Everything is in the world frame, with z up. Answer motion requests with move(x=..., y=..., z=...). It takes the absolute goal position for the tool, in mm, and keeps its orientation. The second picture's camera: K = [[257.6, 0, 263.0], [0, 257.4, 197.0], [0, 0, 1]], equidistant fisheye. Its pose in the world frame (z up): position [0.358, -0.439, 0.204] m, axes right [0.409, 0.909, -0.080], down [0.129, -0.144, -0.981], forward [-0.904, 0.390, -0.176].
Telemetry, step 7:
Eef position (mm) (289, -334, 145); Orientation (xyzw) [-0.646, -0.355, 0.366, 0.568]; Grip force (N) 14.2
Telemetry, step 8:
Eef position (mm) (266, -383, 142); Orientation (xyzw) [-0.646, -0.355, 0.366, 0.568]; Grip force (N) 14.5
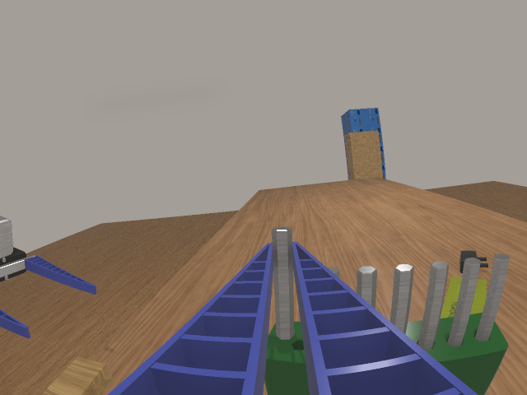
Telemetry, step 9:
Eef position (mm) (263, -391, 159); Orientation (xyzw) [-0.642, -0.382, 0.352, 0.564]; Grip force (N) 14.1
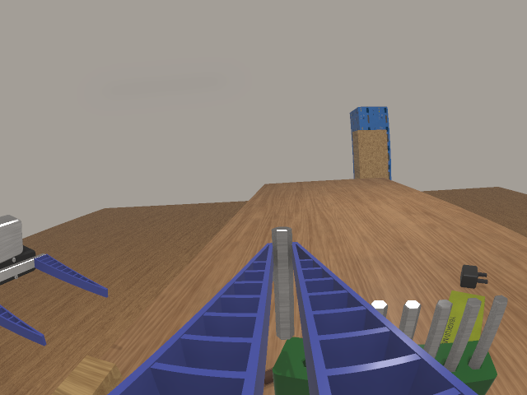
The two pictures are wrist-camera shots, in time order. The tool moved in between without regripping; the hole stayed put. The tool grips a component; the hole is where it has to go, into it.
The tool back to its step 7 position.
move(x=289, y=-334, z=145)
